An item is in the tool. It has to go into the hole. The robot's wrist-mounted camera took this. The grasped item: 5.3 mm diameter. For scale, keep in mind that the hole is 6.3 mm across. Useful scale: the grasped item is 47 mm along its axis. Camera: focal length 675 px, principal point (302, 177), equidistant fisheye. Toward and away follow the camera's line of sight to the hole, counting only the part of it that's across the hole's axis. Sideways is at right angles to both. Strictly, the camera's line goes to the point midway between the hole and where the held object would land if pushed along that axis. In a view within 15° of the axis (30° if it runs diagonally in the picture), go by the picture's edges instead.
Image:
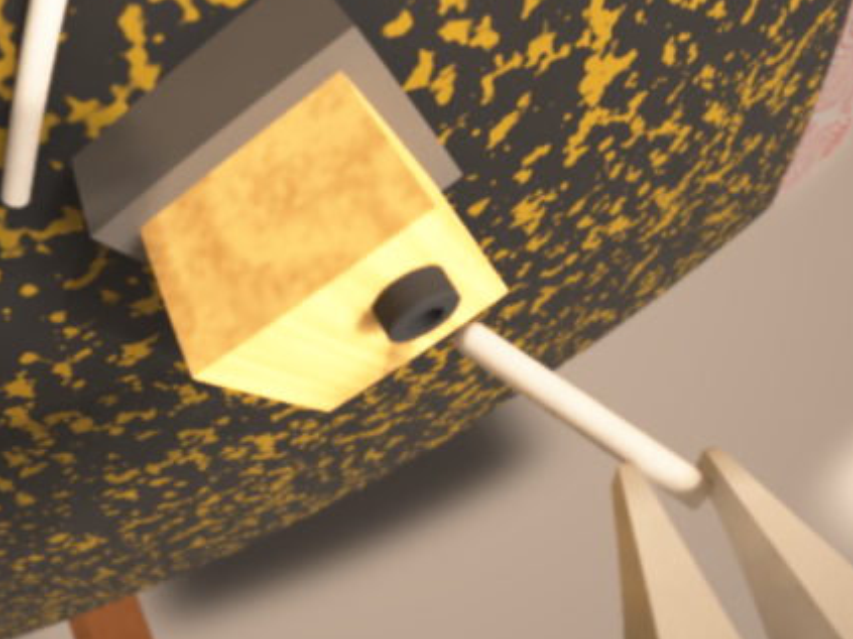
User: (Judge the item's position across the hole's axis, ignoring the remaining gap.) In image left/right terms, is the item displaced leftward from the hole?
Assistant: No

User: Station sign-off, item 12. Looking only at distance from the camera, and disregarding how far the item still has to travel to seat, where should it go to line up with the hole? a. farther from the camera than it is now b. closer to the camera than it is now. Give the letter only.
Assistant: b

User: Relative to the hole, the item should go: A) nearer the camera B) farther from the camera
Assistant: A

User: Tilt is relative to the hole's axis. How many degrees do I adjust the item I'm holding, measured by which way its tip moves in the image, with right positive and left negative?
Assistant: 23°

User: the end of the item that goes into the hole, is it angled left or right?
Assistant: left

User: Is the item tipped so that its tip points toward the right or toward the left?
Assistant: Its tip points toward the left.
